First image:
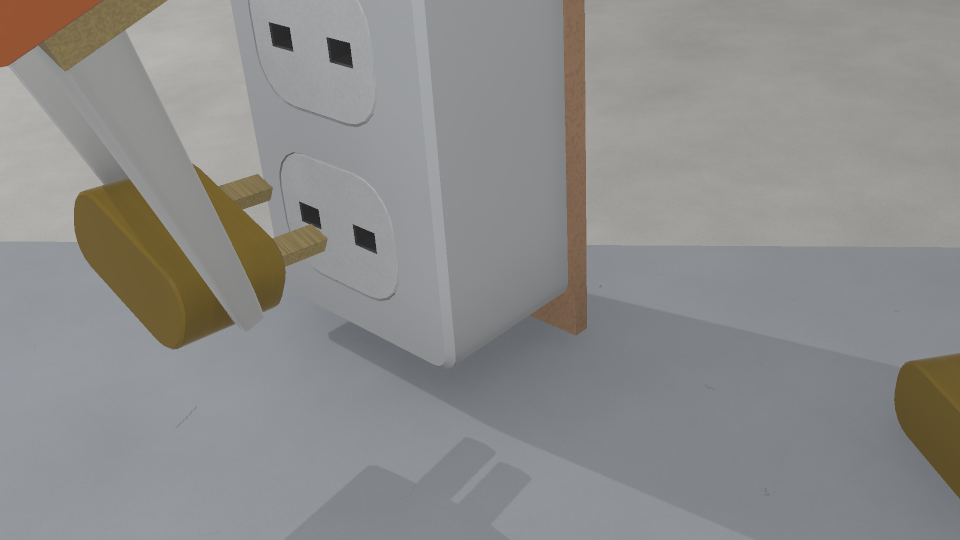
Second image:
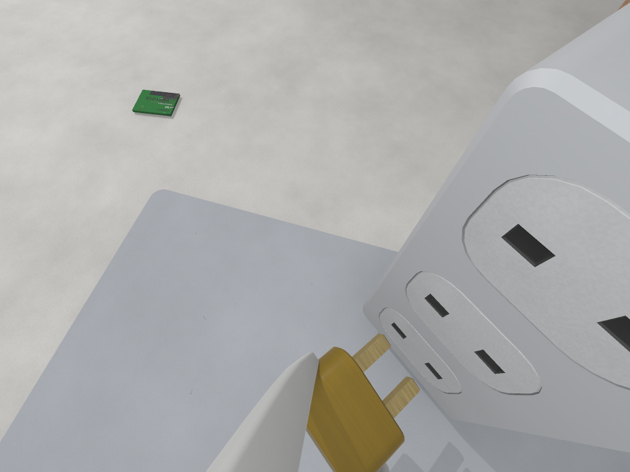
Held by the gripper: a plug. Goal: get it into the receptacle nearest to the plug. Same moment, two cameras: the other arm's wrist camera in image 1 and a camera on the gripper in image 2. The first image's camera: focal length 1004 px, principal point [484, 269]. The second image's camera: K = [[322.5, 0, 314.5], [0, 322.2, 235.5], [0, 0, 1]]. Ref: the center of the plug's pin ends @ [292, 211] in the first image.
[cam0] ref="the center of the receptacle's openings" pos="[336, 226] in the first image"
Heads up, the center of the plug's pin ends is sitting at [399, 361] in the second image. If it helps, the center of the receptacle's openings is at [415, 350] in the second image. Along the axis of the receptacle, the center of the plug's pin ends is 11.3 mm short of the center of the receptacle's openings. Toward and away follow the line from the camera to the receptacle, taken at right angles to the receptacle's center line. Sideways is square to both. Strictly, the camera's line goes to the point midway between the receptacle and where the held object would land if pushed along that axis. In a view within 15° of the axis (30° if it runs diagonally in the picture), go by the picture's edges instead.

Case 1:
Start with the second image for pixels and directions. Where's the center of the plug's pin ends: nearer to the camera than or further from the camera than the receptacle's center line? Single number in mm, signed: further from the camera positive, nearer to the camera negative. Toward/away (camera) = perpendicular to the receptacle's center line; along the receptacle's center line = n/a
-8.8
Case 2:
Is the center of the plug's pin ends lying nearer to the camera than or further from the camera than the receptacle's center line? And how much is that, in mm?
Nearer, 8.8 mm
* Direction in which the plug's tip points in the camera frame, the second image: [0.77, -0.51, 0.38]
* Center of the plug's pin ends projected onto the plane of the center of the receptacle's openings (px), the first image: [327, 194]
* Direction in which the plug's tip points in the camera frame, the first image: [0.67, -0.32, 0.67]
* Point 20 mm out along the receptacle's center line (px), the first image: [275, 257]
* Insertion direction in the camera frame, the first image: [0.68, -0.41, 0.61]
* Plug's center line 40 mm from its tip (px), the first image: [149, 261]
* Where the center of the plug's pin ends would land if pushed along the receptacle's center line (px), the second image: [418, 344]
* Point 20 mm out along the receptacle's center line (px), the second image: [383, 379]
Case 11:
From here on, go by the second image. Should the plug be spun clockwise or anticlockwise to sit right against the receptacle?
anticlockwise
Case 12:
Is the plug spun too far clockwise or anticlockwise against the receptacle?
clockwise
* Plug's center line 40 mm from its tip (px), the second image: [327, 430]
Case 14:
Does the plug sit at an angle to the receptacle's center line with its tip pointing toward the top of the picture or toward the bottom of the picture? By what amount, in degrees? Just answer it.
Up, 1.4°
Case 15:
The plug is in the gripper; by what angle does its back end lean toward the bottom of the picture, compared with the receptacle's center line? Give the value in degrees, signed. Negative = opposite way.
1.4
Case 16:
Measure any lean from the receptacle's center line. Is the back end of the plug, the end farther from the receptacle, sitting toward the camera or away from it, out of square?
Toward the camera
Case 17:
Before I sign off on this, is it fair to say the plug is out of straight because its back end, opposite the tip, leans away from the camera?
No
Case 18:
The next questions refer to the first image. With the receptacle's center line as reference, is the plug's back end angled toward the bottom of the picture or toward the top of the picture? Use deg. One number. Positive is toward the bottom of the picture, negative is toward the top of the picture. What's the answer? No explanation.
-4.6
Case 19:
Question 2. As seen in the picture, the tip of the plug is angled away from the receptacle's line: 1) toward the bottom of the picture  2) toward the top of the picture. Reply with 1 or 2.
1
